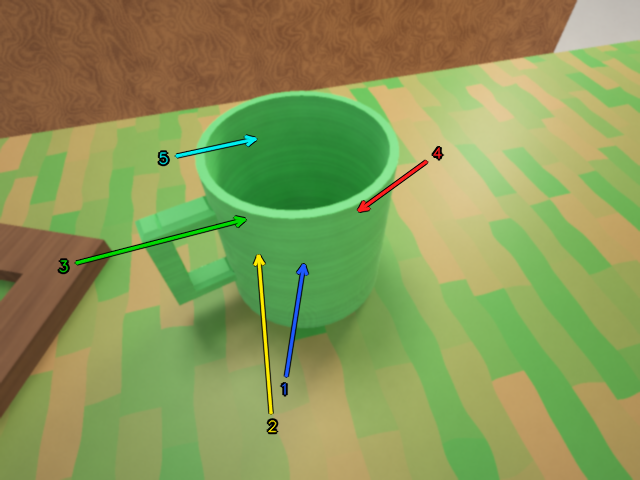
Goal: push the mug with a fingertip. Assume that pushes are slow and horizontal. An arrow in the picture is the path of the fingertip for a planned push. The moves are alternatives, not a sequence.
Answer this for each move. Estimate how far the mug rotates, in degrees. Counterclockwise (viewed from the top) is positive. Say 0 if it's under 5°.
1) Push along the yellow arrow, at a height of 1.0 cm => -32
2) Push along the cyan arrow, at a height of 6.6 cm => -27
